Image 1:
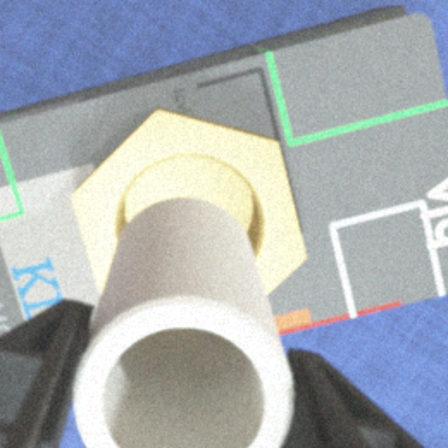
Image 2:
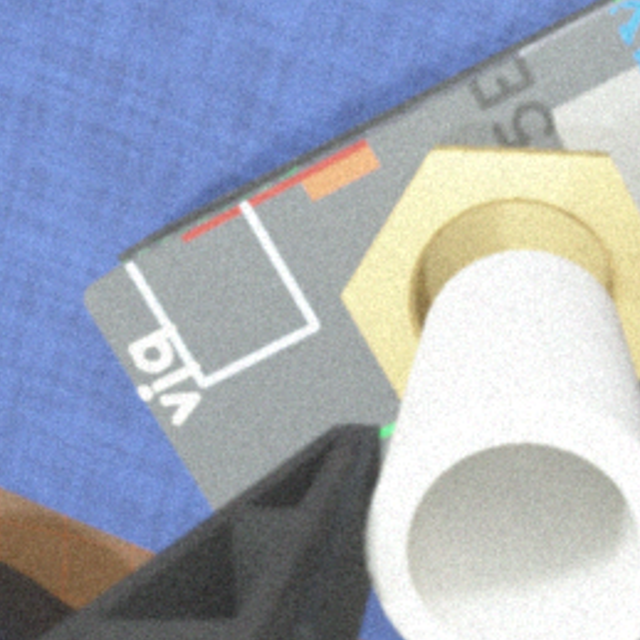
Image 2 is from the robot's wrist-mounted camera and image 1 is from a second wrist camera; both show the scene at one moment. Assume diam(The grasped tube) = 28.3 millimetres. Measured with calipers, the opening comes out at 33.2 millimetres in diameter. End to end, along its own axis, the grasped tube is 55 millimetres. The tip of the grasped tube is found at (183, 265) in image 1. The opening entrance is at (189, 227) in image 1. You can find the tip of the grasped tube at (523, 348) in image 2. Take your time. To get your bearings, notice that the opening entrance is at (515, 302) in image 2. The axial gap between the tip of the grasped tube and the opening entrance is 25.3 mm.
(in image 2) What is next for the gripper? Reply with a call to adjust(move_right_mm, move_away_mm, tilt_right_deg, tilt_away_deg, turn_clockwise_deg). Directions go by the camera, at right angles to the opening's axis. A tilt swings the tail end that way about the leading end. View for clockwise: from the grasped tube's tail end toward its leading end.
adjust(-1.3, 1.0, 0, 0, 0)
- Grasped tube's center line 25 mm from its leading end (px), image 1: (183, 313)
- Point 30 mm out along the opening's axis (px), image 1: (191, 269)
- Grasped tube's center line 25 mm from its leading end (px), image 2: (523, 419)
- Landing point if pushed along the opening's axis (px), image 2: (523, 297)
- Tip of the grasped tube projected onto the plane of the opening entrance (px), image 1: (183, 230)
